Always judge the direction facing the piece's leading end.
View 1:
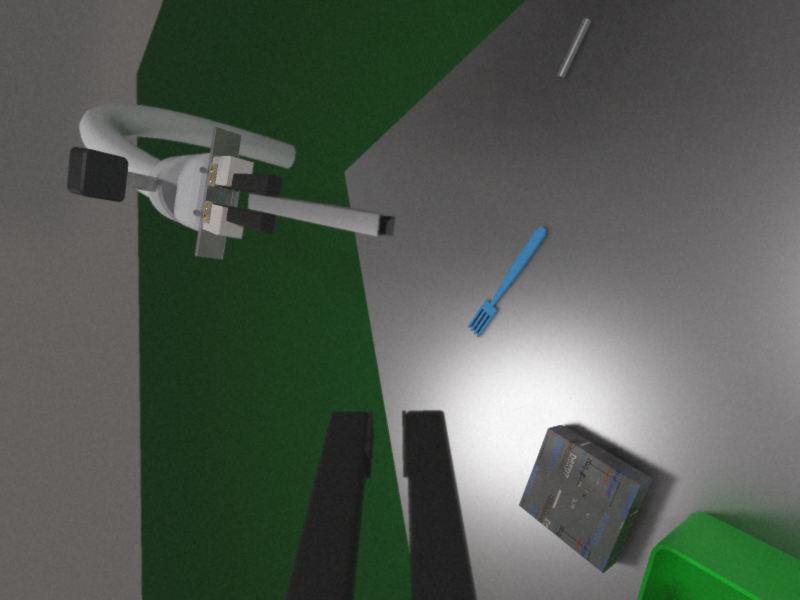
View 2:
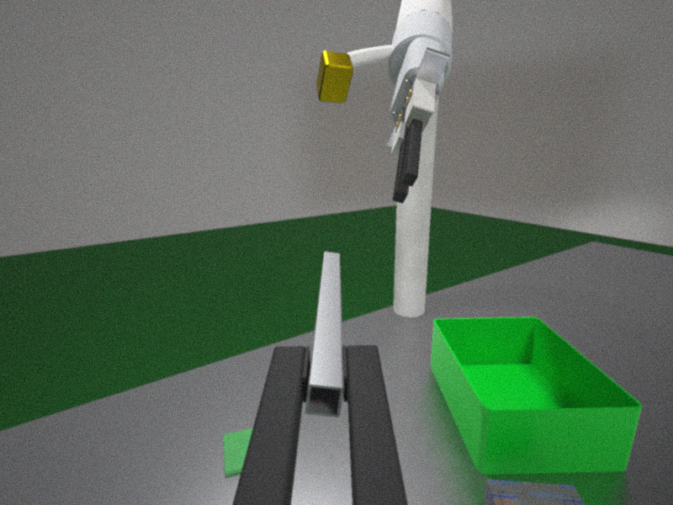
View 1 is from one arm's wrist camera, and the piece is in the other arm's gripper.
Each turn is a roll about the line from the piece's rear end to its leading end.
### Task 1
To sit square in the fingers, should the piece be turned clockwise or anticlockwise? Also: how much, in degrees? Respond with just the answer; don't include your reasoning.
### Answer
8° clockwise
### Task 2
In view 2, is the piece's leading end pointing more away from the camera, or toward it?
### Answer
away
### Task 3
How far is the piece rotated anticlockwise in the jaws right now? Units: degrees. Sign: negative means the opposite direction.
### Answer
+8
